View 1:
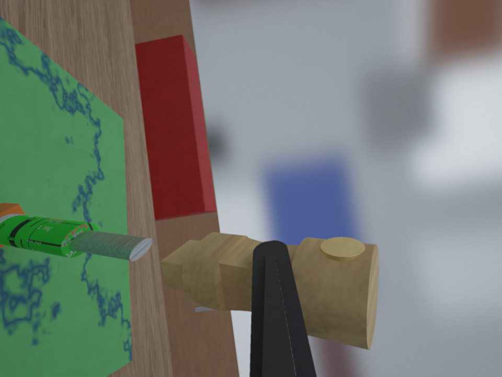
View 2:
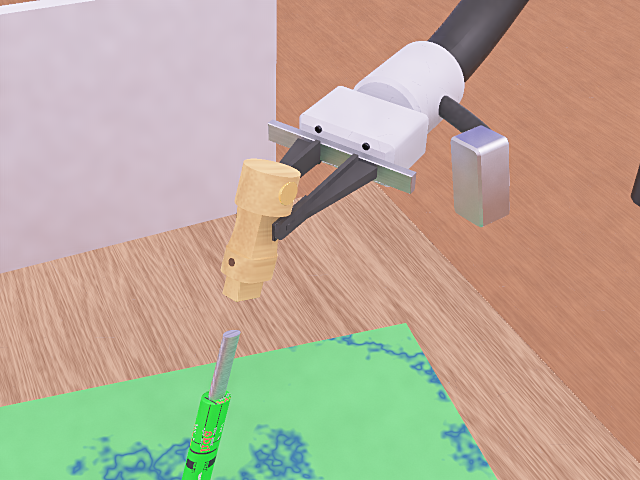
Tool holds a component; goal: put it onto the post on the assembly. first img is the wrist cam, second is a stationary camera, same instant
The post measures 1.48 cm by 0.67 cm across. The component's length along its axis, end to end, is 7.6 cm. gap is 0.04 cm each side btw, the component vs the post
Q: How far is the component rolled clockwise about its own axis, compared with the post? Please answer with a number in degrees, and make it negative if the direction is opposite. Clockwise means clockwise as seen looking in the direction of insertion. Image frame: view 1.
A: +10

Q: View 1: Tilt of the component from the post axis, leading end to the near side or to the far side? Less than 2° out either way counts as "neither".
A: neither

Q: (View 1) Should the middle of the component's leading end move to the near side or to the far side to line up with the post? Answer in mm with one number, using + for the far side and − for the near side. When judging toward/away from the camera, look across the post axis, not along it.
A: +1.0

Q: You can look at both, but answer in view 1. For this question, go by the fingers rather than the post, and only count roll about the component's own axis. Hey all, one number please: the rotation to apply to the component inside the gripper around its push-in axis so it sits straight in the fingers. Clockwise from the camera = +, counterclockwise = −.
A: -10°

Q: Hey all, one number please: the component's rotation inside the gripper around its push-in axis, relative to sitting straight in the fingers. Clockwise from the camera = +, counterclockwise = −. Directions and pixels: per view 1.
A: 10°
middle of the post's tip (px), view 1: (141, 249)
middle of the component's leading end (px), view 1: (178, 262)
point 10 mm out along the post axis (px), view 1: (158, 251)
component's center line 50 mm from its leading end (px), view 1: (292, 281)
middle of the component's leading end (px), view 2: (241, 295)
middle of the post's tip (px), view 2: (231, 333)
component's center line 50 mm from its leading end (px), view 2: (261, 213)
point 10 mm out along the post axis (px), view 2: (235, 317)
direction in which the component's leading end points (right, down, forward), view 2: [-0.25, 0.92, 0.29]
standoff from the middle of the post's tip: 22.7 mm
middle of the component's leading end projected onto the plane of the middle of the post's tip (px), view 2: (232, 331)
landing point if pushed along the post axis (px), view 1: (138, 255)
